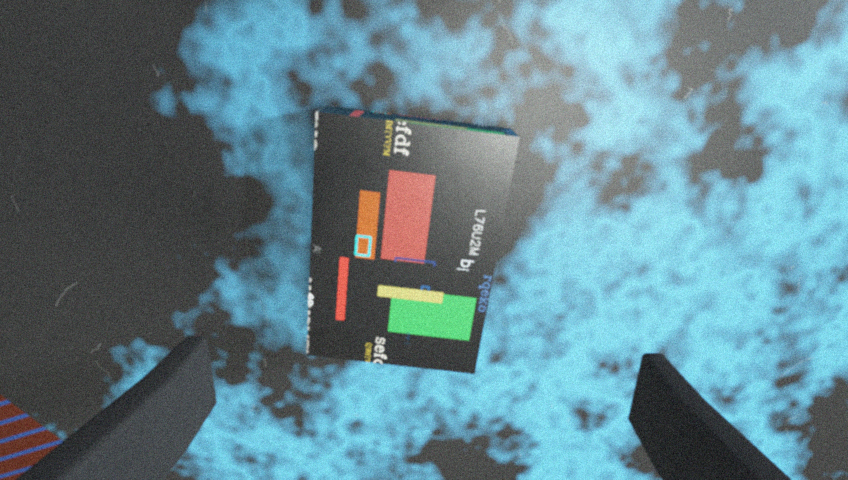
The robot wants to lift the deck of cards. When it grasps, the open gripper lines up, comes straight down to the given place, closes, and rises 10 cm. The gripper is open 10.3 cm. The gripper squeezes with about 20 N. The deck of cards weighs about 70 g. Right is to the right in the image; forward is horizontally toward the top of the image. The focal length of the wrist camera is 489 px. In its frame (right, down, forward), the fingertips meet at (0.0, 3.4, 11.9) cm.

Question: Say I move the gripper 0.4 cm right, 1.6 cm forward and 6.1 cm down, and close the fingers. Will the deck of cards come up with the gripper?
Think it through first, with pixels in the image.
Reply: Open fingertips: (291, 228) and (587, 238)
Their height above the table: 0.4 cm
Way in: clear.
The fingers overlap it by 1.3 cm from their tips.
Width at the pads: 6.0 cm
Once gripped, the pads press on it head-on.
Weight: about 70 g
Center of mass: (404, 246), 0.4 cm horizontally from the middle of where it's gripped
The pads can hold that.
Answer: Yes
